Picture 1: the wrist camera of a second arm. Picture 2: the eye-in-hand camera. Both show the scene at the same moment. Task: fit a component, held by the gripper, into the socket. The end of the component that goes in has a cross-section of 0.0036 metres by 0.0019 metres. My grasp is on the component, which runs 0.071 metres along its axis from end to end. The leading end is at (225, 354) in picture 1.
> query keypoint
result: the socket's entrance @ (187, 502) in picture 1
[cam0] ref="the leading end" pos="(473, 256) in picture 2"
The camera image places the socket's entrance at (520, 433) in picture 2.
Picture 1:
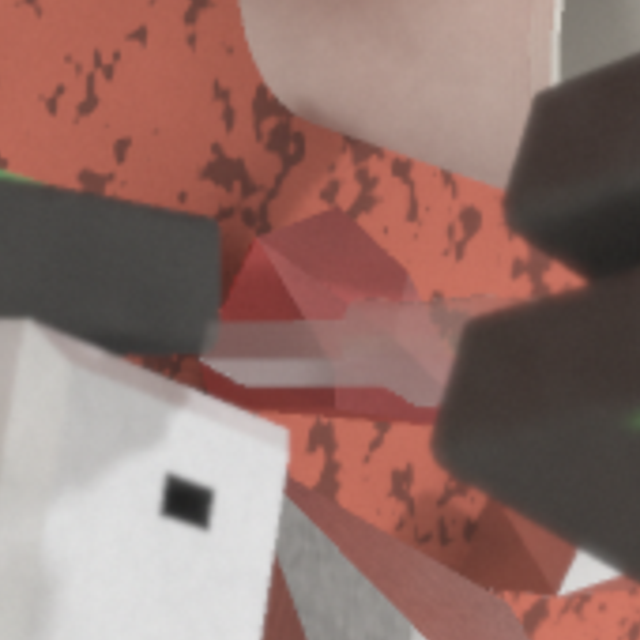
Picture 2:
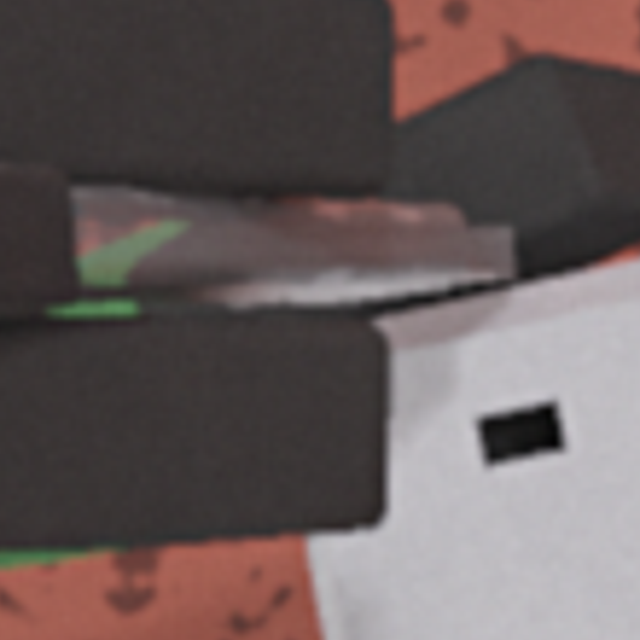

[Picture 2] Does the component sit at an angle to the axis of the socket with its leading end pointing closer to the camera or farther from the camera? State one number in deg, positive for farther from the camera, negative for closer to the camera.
0
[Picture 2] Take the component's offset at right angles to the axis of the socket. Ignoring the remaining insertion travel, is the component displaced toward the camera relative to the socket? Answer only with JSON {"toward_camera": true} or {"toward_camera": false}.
{"toward_camera": false}
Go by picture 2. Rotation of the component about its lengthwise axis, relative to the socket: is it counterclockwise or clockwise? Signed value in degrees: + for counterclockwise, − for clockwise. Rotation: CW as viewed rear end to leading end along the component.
-5
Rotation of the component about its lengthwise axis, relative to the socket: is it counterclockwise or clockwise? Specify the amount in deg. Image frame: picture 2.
5 degrees clockwise
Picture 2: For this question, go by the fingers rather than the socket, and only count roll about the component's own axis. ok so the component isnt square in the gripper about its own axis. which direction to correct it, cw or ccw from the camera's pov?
cw
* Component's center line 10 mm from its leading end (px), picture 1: (390, 353)
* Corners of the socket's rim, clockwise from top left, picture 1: (165, 470), (215, 489), (209, 532), (158, 515)
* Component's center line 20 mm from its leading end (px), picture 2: (265, 252)
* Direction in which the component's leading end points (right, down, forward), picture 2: [0.26, 0.00, 0.96]
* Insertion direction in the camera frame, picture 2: [0.27, 0.01, 0.96]
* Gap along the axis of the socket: 1.0 mm
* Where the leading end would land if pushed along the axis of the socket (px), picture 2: (483, 257)
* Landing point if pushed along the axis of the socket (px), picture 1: (208, 355)
